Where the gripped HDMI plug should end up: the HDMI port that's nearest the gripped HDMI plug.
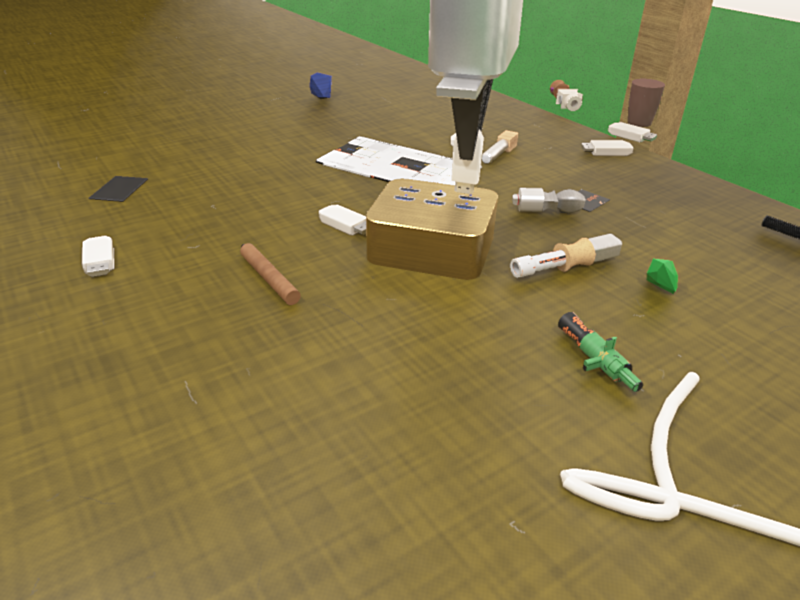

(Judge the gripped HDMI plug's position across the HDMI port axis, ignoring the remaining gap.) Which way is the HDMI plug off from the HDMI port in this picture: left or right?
left
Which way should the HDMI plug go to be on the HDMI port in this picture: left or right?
right
